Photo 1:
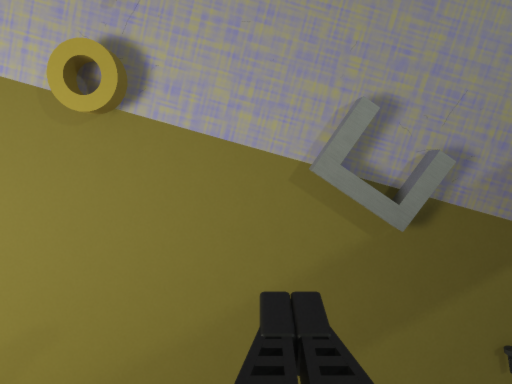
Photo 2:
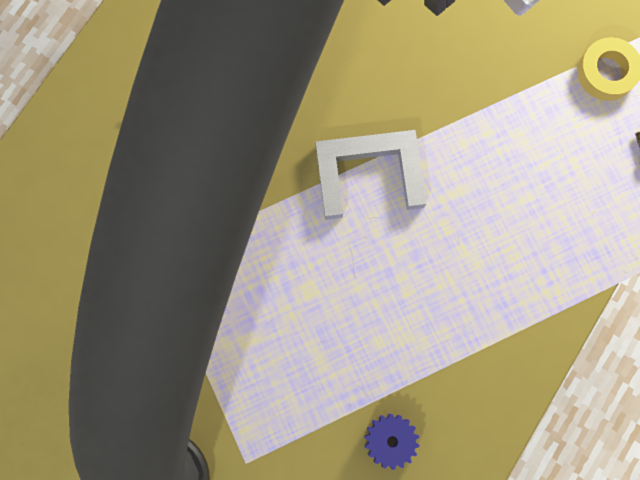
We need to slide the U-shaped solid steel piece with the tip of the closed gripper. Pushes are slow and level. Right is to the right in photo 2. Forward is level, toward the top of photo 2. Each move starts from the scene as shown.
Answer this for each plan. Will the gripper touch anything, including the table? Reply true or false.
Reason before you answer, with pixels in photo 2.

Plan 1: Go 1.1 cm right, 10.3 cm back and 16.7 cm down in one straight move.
Path of the gripper's tip: (439, 3) to (427, 183)
Height above the table: 18.0 cm to 1.3 cm
After 19.0 cm, a finger hits the U-shaped solid steel piece at (421, 174).
Answer: true

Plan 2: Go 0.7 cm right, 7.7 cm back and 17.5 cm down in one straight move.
Path of the gripper's tip: (439, 3) to (422, 159)
Height above the table: 18.0 cm to 0.5 cm
After 17.7 cm, a finger hits the U-shaped solid steel piece at (414, 147).
Answer: true
